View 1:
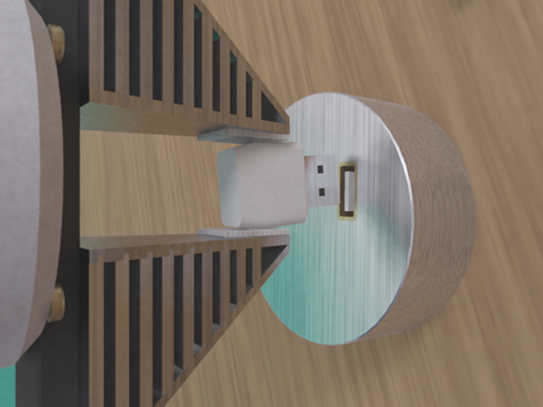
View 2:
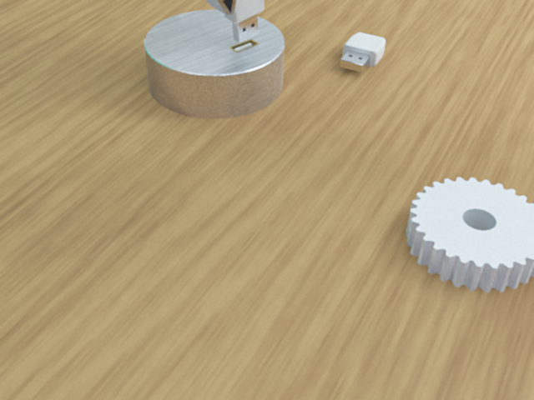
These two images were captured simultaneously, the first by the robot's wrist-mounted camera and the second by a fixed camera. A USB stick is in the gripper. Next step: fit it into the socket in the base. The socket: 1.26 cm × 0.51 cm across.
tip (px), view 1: [332, 179]
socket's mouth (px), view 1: [347, 191]
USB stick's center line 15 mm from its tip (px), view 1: [283, 183]
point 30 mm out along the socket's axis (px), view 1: [241, 188]
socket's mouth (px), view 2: [244, 45]
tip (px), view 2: [246, 36]
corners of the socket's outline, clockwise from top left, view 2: [230, 47], [251, 39], [258, 43], [237, 51]
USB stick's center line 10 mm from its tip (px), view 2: [244, 17]
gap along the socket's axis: 3 mm
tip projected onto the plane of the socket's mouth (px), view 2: [246, 42]
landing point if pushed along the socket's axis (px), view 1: [341, 180]
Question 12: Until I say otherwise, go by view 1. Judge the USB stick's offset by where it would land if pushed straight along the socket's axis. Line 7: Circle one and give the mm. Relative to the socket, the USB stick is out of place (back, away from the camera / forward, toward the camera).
Back, away from the camera, 2 mm
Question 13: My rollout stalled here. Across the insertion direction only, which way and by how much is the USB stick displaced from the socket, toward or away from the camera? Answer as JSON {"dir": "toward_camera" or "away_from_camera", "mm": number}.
{"dir": "away_from_camera", "mm": 2}
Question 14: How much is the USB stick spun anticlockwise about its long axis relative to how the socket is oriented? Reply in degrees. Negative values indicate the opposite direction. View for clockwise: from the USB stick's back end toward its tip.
1
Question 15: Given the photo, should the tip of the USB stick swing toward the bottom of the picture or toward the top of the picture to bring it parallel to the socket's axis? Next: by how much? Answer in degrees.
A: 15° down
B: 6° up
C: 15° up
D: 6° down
D
